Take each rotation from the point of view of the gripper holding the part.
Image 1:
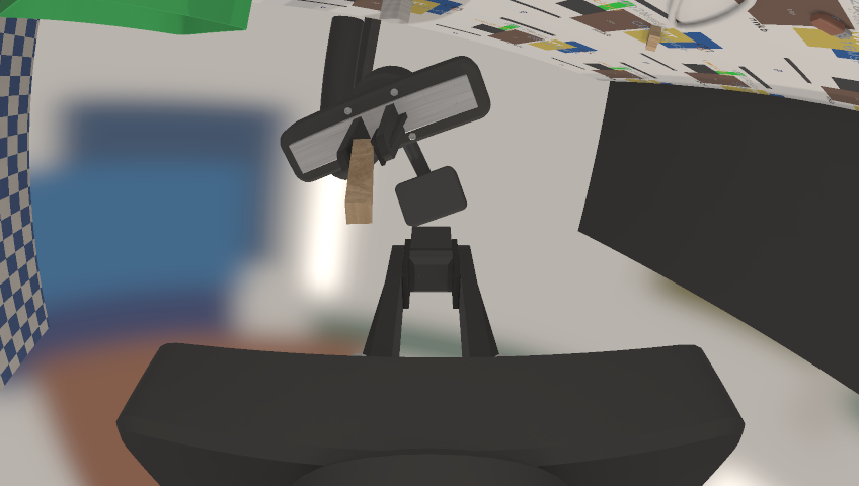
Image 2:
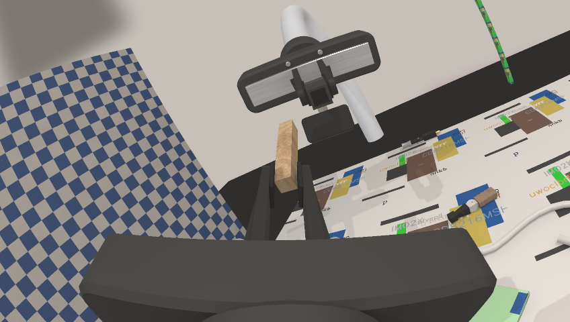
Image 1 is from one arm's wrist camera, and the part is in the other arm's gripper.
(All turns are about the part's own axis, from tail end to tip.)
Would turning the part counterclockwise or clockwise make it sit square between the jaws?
clockwise
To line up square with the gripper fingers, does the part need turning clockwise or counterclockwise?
clockwise
